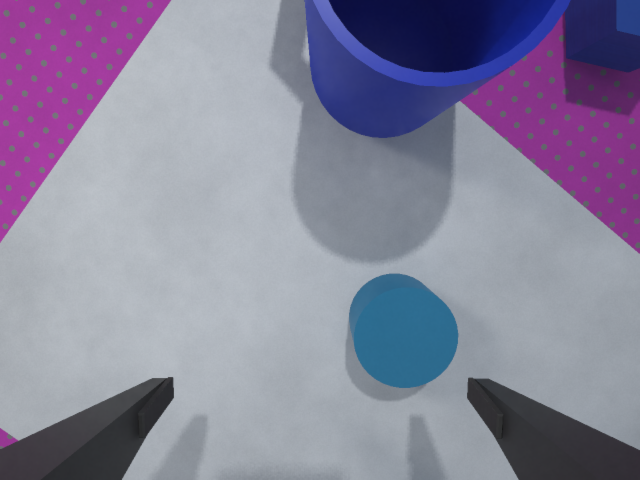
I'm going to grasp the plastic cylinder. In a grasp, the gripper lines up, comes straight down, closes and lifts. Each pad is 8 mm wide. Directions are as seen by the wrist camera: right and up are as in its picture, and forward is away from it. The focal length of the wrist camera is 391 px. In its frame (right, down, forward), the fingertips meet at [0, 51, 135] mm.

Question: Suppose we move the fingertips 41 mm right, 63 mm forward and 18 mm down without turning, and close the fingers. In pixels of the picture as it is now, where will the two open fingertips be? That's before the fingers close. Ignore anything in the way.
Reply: [301, 376] and [501, 377]

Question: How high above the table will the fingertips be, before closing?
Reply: 14 mm

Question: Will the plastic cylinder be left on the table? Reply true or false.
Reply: true
